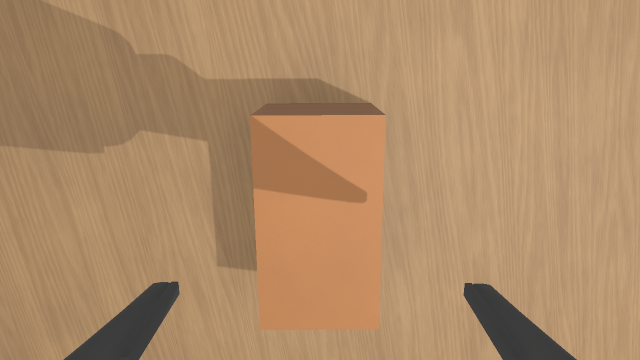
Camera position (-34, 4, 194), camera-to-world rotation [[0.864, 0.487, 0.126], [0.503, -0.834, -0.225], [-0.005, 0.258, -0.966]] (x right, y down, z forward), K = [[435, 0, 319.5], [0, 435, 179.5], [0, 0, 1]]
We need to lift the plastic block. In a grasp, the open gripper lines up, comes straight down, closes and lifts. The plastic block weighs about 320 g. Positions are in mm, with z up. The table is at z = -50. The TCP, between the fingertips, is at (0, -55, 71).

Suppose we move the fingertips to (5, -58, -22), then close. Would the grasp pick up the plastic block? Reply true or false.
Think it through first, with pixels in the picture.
Open fingertips: (241, 208) and (412, 208)
Their height above the table: 28 mm
Way in: clear.
The fingers overlap it by 31 mm from their tips.
Width at the pads: 57 mm
Once gripped, the pads press on it head-on.
Weight: about 320 g
Center of mass: (319, 208), 1 mm horizontally from the middle of where it's gripped
The pads can hold that.
Answer: true
